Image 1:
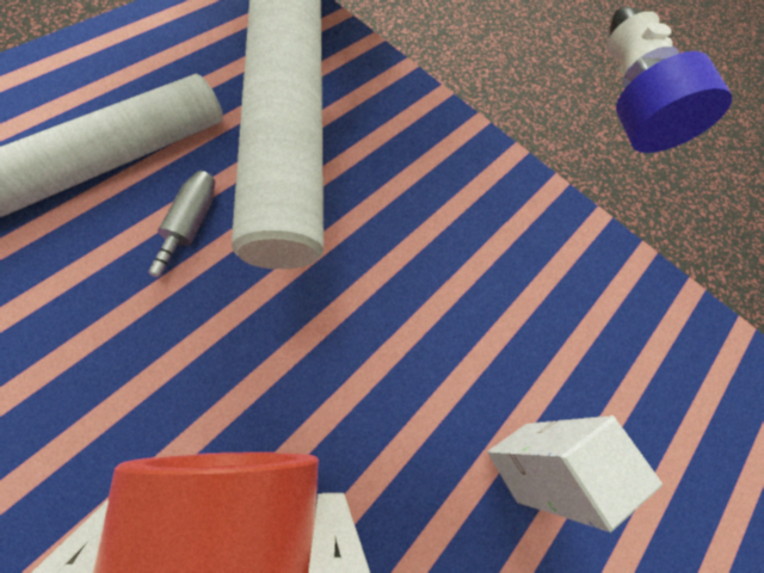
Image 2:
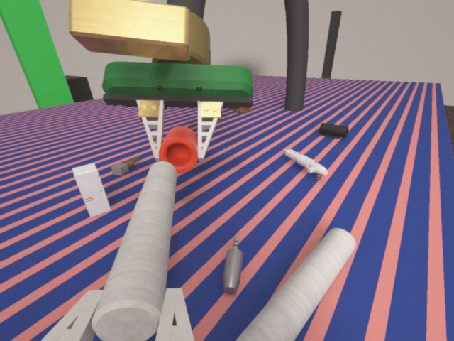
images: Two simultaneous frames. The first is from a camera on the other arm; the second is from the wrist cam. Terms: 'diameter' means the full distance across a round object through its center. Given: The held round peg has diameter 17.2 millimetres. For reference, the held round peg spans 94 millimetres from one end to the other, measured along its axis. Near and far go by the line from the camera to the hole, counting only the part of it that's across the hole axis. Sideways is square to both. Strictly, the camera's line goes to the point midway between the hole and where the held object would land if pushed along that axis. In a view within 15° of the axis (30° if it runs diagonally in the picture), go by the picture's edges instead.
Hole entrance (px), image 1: (225, 459)
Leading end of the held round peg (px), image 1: (278, 255)
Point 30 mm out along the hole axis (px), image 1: (246, 289)
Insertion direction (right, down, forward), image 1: [0.01, 0.94, -0.35]
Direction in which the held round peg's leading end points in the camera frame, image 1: [0.06, 0.94, -0.32]
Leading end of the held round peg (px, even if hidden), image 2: (163, 173)
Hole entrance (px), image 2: (178, 156)
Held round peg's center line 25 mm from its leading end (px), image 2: (158, 192)
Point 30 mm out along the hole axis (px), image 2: (174, 172)
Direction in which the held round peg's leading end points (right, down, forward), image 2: [-0.16, -0.39, 0.90]
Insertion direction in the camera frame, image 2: [-0.10, -0.42, 0.90]
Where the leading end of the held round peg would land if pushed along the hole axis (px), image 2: (170, 153)
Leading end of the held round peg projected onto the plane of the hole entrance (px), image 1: (258, 460)
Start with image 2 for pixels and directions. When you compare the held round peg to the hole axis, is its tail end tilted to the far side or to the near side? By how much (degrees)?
Near side, 2°
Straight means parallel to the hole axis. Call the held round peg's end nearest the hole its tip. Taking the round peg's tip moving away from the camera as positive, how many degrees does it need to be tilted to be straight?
-2°
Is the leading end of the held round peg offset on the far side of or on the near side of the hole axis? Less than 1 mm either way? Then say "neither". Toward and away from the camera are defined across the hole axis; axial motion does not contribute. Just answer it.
neither
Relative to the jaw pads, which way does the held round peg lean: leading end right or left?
Left
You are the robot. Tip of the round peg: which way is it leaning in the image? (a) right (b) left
b
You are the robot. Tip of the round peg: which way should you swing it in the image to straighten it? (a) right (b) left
a
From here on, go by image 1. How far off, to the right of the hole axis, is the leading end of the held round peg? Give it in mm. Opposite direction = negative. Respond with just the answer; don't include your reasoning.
5.2
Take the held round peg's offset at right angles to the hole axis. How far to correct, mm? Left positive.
5.2 mm
